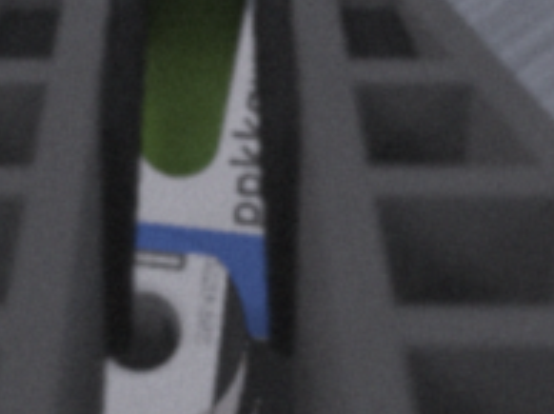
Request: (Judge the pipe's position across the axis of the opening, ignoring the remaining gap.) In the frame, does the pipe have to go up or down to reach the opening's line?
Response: It has to go down in the frame.

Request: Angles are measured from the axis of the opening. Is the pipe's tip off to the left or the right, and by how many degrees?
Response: The left, 3°

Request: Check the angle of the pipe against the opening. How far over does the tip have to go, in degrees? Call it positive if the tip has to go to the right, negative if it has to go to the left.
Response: +3°

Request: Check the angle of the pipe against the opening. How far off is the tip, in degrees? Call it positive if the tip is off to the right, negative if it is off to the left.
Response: -3°

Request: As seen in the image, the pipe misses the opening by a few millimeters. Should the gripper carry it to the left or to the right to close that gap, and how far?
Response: To the left, 4 mm

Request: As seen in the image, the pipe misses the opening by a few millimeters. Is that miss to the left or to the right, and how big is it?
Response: To the right, 4 mm

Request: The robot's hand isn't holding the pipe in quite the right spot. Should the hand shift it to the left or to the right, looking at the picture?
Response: It should shift it to the left.
